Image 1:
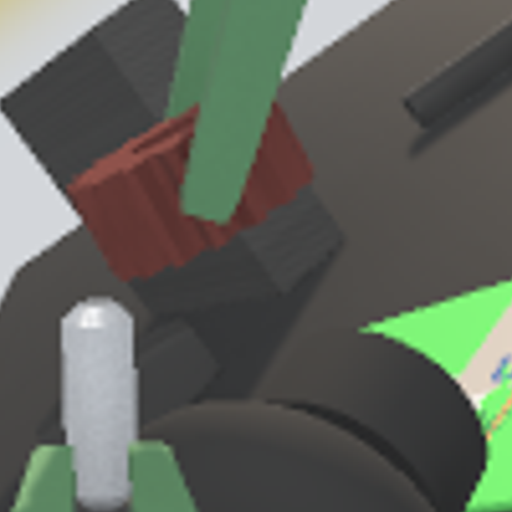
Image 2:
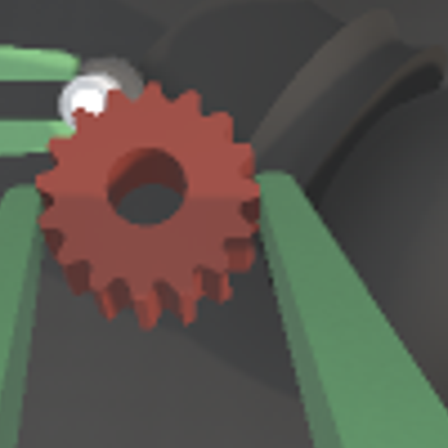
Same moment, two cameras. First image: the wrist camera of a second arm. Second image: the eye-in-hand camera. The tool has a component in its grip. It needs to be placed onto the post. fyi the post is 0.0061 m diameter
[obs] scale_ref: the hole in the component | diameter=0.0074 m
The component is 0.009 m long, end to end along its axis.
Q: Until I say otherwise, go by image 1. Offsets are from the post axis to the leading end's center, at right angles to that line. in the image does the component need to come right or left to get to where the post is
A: left
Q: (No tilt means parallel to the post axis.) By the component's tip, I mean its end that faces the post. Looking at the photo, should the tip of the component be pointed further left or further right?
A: It should be pointed further left.
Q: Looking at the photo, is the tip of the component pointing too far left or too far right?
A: It's pointing too far right.
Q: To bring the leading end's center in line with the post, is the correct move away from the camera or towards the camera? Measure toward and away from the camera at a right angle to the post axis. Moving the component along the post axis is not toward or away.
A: towards
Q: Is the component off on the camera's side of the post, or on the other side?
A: the other side
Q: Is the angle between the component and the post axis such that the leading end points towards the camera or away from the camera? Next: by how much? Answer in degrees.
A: away, 5°
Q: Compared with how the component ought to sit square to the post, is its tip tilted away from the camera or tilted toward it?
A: Away from the camera
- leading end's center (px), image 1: (213, 222)
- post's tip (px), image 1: (96, 303)
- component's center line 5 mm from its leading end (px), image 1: (187, 174)
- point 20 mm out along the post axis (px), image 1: (88, 68)
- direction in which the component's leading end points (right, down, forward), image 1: [0.49, 0.87, 0.09]
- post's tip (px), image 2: (88, 105)
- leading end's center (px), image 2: (152, 220)
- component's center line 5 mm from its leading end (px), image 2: (149, 202)
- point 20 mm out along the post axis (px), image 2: (72, 114)
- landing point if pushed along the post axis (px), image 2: (153, 212)
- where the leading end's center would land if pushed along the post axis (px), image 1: (215, 286)
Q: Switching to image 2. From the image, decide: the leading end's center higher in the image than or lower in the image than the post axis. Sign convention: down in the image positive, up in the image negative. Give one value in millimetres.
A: +10.8
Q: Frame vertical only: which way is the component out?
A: Toward the bottom
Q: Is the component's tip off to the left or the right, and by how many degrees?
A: The right, 3°
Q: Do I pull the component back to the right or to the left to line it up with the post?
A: left
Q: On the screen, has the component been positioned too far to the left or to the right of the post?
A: It has been positioned too far to the right.
